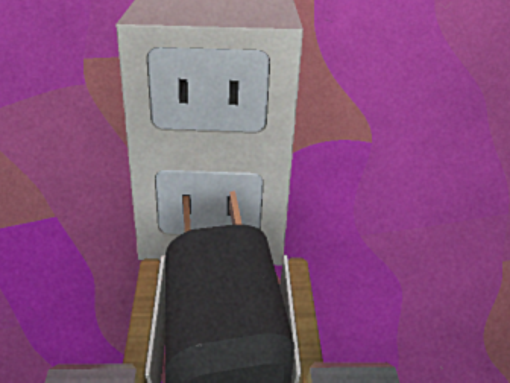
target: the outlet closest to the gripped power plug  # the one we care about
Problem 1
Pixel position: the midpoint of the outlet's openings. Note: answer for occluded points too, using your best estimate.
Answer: (209, 205)

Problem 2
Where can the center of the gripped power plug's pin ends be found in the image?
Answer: (209, 201)

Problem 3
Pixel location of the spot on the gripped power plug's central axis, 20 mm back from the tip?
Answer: (217, 269)

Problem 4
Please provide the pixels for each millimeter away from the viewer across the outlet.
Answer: 2.7

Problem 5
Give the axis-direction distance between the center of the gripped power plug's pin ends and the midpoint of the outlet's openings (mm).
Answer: 3

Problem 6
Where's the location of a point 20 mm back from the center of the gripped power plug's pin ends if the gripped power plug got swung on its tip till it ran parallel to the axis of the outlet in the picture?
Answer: (202, 269)

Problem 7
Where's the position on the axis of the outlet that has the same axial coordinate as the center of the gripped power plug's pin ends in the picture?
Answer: (208, 212)

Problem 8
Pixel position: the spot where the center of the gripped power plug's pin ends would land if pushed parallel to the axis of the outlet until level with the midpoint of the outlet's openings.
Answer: (209, 194)

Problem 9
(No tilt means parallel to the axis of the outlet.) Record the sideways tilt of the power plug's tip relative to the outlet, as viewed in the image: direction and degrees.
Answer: Left, 10.3°

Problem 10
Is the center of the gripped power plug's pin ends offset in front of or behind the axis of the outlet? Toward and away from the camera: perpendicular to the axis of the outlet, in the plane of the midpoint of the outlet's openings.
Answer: In front

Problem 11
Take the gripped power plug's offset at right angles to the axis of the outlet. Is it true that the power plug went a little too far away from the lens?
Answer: No
